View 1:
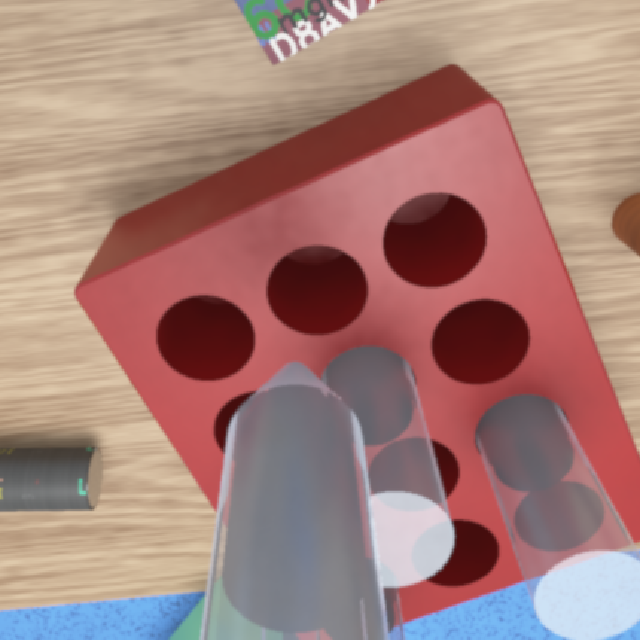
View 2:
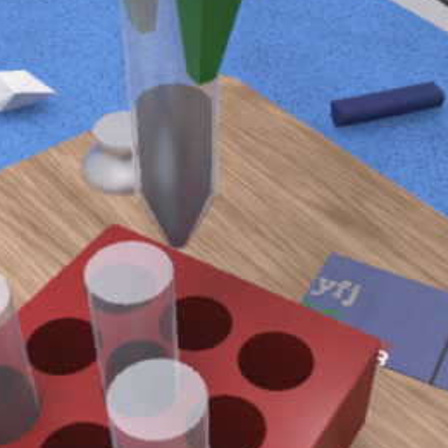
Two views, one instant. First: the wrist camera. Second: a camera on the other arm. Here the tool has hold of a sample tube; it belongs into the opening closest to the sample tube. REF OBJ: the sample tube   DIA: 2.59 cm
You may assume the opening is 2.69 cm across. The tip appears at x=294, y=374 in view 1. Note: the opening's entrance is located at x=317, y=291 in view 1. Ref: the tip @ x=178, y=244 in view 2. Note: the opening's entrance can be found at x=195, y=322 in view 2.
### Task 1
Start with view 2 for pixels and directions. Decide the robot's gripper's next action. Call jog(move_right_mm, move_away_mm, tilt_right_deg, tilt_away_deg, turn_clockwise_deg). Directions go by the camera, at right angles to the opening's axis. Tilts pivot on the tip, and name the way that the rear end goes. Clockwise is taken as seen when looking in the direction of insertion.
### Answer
jog(4.8, -4.2, -1, -1, 0)
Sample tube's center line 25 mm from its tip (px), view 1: x=294, y=448
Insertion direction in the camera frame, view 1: [0.00, -0.35, 0.94]
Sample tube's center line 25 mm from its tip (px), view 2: x=176, y=185
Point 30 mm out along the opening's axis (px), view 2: x=193, y=263
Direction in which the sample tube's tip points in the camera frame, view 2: [-0.03, 0.70, 0.71]
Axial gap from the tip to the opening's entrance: 35 mm
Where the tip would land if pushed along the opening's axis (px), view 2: x=181, y=314
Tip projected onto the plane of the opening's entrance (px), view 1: x=294, y=298
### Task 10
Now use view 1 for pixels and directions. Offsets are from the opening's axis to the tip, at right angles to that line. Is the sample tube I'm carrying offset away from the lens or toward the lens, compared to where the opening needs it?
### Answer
It's offset away from the lens.
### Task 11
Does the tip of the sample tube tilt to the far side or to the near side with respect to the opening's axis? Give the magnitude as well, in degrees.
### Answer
Far side, 1°
